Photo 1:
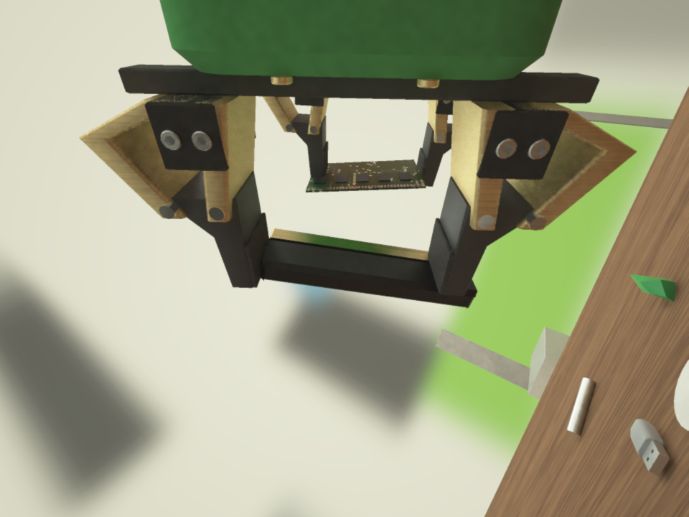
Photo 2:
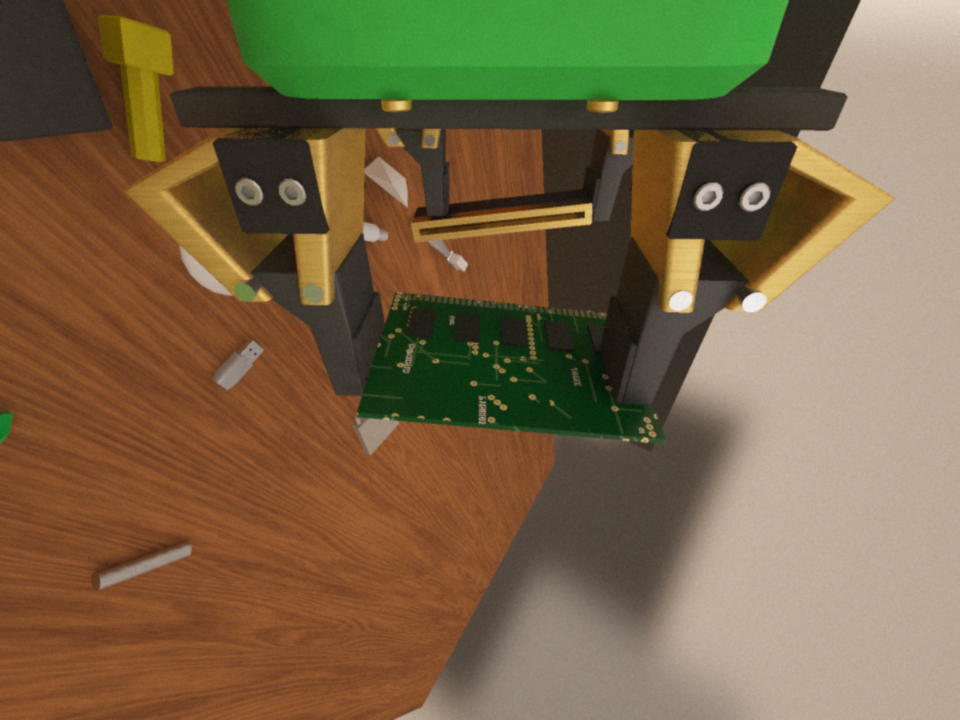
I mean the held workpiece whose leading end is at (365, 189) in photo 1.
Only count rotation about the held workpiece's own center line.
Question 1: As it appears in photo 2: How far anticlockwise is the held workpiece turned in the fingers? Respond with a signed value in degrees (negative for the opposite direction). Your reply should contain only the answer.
-6

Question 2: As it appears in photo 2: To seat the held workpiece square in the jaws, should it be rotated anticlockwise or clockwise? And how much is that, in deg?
Anticlockwise, 6°

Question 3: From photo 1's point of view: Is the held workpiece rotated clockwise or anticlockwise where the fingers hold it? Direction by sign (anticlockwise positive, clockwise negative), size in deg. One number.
+6

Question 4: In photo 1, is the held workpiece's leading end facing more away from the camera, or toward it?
Toward
